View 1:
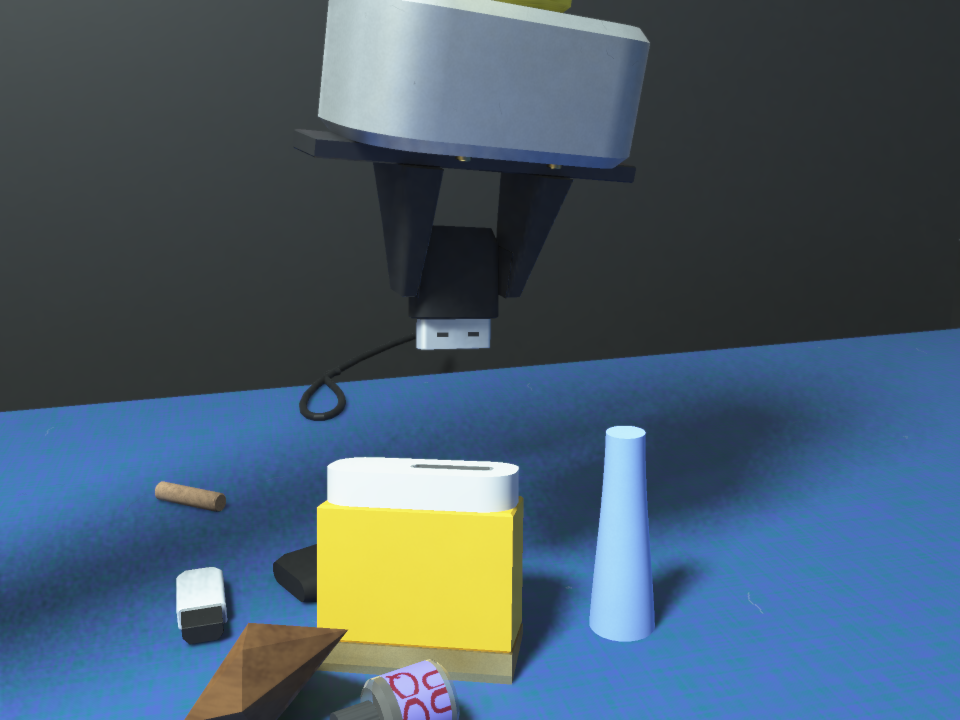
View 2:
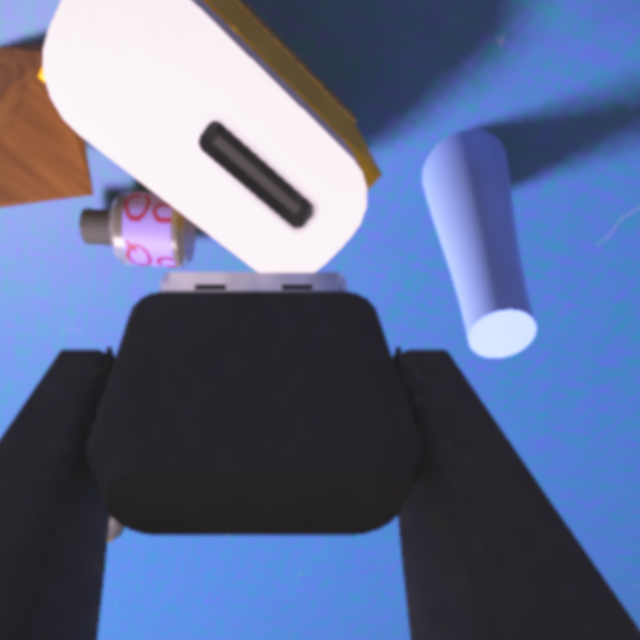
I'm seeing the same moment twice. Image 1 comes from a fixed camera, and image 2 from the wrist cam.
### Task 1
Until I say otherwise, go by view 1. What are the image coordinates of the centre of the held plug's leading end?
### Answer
(453, 348)

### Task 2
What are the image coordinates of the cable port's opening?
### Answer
(451, 467)

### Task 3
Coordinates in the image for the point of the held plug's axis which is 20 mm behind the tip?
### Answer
(454, 291)

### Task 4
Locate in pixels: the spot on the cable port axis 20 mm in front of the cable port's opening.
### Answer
(452, 411)

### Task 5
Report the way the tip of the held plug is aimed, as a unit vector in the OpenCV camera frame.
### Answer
[-0.01, 1.00, 0.07]

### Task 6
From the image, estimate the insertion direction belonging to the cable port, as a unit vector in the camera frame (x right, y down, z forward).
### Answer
[-0.01, 1.00, 0.07]

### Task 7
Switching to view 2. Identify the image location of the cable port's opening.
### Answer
(258, 178)

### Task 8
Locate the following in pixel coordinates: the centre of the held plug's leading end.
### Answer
(253, 290)

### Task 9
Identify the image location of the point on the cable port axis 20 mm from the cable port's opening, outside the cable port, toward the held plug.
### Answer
(259, 214)

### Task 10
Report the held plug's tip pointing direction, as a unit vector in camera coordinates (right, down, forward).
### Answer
[0.00, -0.68, 0.74]

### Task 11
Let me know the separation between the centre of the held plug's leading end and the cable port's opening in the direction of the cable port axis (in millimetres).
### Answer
43.0

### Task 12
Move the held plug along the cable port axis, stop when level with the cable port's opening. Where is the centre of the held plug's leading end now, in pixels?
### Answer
(253, 191)

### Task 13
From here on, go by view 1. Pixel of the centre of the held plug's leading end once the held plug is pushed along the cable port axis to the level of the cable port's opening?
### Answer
(452, 468)

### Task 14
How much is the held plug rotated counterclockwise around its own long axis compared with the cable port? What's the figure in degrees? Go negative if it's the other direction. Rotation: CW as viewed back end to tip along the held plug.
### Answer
39

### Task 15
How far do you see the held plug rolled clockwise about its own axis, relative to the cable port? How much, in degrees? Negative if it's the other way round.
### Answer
-39

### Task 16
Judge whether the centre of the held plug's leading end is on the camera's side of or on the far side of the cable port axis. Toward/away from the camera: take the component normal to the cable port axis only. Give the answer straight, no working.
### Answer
camera's side

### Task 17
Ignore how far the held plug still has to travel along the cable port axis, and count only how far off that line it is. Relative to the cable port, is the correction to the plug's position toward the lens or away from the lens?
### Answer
Away from the lens

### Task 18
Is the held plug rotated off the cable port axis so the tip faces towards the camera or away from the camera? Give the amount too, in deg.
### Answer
0°

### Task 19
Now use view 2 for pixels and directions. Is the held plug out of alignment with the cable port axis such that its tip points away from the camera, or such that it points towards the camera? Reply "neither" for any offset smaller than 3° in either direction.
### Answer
neither
